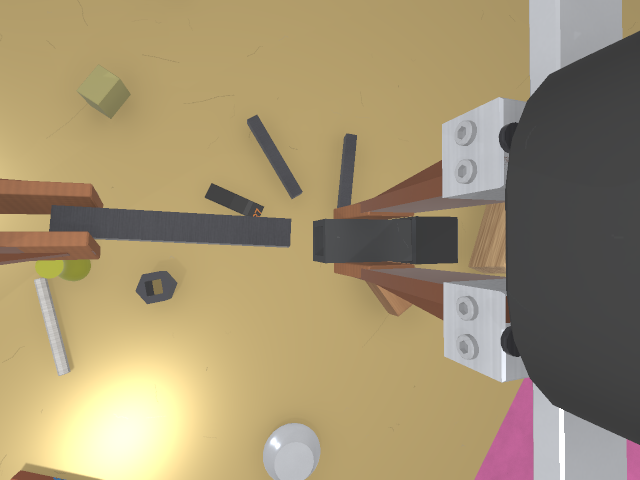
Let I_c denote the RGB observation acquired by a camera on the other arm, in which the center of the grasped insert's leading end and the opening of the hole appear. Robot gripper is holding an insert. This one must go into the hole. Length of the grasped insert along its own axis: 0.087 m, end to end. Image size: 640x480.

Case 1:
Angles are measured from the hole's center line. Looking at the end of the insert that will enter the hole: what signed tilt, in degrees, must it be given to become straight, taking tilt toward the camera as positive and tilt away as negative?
-8°
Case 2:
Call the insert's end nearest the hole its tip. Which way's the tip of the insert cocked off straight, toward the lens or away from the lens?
Toward
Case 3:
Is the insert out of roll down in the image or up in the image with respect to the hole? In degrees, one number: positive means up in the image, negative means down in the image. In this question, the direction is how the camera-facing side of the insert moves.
4
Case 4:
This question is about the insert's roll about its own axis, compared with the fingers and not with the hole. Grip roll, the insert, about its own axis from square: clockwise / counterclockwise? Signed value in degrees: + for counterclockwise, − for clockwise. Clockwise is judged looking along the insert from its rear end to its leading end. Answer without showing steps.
-12
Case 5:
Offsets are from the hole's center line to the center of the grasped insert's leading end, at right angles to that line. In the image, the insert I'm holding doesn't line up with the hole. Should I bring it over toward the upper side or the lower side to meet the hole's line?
lower
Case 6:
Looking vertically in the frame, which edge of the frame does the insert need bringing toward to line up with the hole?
The bottom edge
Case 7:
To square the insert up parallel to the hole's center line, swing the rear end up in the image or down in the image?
down
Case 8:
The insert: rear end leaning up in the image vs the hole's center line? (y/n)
yes
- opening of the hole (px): [318, 241]
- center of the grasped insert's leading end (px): [289, 233]
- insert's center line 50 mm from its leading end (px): [161, 227]
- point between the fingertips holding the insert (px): [96, 222]
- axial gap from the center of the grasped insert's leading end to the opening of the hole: 13.9 mm
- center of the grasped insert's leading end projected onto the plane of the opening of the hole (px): [321, 233]
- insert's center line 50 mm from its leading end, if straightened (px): [157, 233]
